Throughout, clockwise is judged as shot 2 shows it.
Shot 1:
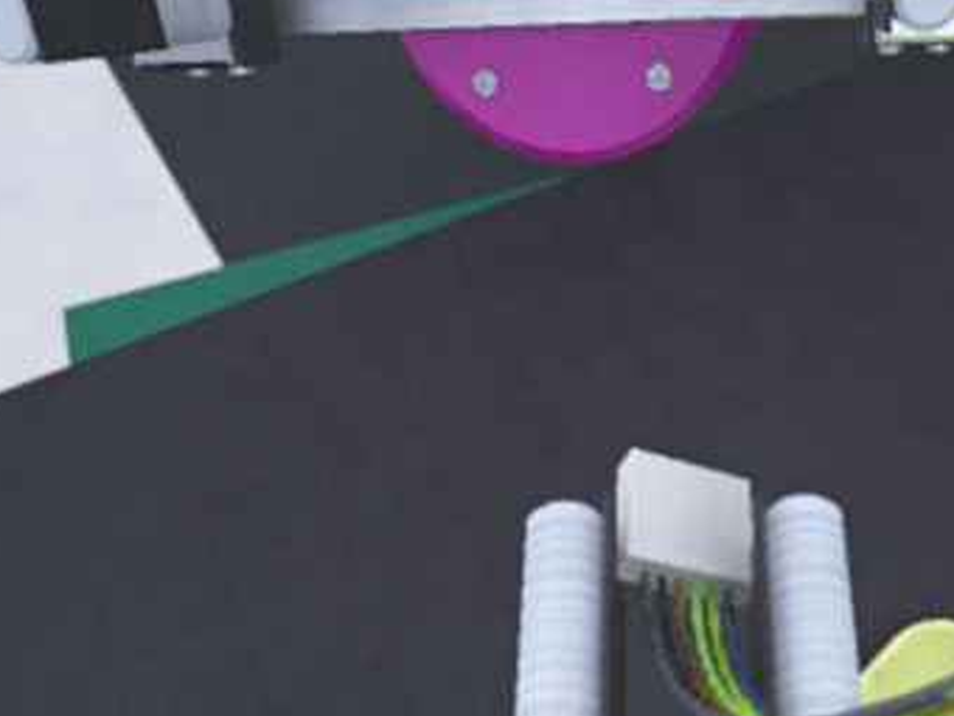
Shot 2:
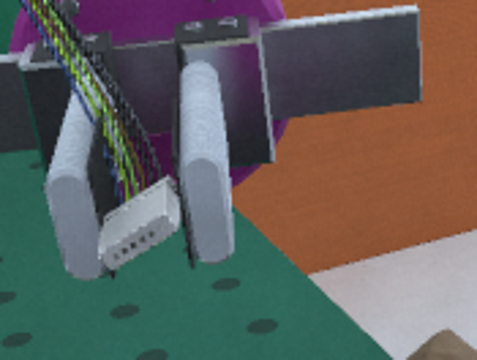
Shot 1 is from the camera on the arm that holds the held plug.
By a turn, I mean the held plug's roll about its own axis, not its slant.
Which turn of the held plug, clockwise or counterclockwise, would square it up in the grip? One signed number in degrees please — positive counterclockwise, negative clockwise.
-27
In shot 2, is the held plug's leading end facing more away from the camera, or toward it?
Toward
